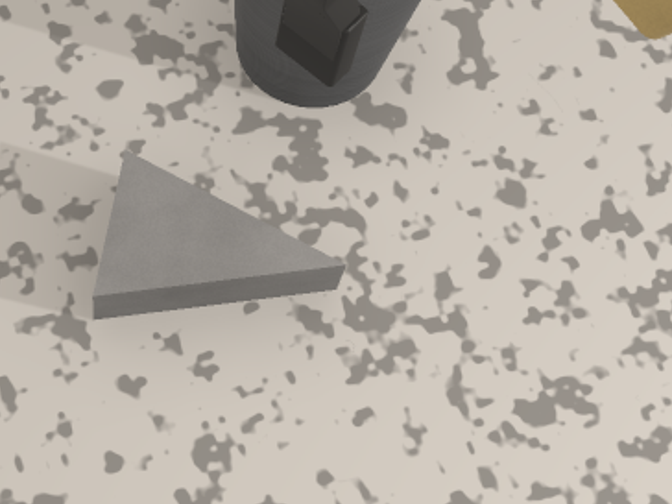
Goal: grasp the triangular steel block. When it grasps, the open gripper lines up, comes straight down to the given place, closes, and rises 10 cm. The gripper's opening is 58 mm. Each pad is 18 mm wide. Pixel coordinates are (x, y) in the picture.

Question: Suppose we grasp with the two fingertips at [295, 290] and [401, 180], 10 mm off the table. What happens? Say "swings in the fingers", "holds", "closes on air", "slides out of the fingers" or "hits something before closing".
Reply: hits something before closing
